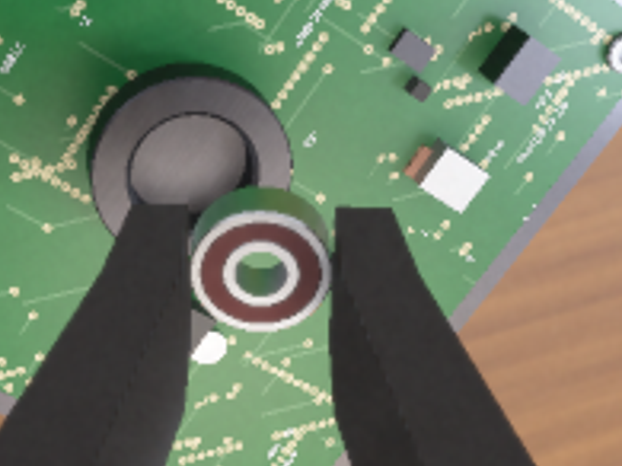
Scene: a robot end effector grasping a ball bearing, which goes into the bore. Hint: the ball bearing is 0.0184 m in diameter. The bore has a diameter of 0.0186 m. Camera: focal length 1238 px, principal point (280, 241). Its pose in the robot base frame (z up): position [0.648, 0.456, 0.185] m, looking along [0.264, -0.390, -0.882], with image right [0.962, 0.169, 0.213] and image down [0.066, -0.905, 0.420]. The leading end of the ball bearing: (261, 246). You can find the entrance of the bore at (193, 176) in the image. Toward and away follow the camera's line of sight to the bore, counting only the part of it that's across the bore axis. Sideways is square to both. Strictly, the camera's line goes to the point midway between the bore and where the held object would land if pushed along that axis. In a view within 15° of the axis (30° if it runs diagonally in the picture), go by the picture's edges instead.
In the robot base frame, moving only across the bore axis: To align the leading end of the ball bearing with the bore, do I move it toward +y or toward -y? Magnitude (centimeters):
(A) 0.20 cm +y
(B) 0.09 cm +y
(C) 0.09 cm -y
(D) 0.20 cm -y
C
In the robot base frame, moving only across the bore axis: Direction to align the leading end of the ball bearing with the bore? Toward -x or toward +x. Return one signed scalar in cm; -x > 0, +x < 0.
0.50
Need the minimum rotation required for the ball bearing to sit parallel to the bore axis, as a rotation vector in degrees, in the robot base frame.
[-8, 11, 0]
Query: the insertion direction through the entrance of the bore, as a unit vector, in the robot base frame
[0.00, 0.00, -1.00]
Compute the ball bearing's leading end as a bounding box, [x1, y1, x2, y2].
[192, 186, 330, 303]
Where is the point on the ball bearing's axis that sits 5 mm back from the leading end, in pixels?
(261, 267)
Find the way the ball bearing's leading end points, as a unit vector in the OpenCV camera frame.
[-0.01, -0.52, 0.85]
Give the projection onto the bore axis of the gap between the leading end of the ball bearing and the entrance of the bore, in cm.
2.62 cm
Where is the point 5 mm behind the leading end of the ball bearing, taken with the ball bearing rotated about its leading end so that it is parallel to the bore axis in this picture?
(269, 263)
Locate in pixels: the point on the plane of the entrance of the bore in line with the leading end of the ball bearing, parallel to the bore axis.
(226, 173)
